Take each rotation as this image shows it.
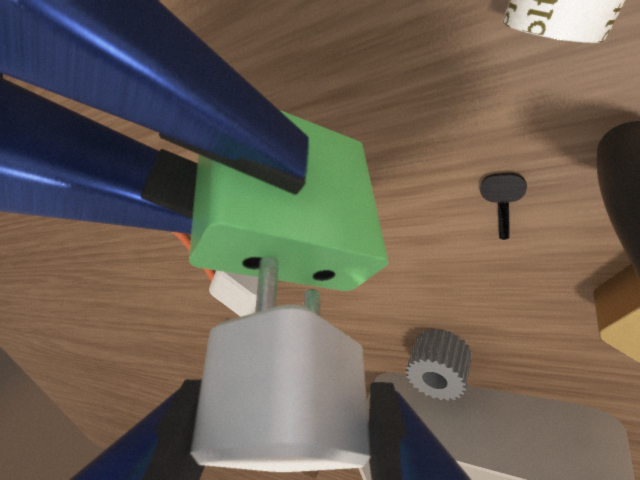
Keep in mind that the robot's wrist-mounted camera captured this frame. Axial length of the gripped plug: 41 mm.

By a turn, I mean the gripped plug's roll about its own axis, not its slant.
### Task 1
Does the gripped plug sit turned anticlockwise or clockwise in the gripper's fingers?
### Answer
anticlockwise
